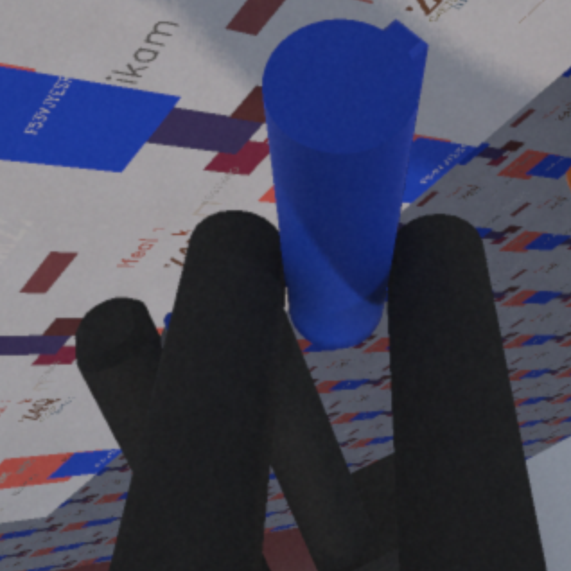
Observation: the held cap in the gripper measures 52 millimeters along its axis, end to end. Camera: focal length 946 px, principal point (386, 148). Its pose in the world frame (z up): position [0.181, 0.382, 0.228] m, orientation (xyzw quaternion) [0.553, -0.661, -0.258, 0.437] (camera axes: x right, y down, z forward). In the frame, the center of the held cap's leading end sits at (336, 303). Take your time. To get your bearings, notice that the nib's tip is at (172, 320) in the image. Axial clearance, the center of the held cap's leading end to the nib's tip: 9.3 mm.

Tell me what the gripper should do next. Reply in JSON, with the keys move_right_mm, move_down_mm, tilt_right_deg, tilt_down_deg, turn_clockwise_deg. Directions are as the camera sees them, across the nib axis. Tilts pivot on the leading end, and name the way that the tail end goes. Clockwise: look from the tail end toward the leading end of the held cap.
{"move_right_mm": -21.8, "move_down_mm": 0.1, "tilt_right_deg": -1, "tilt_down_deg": 4, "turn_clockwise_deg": 0}
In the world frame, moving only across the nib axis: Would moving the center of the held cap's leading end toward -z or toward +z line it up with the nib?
-z
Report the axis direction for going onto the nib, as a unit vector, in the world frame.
[-0.99, 0.00, -0.12]
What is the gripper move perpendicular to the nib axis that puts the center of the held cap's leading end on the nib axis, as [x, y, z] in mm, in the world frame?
[0.8, 20.9, -6.2]
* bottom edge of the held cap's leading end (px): (335, 350)
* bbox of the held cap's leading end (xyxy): [288, 258, 383, 350]
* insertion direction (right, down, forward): [-0.03, 0.40, 0.92]
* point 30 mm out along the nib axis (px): (121, 251)
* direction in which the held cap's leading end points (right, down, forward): [-0.05, 0.46, 0.89]
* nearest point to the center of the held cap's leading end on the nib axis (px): (159, 302)
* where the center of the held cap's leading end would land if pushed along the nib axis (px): (337, 320)
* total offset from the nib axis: 21.8 mm
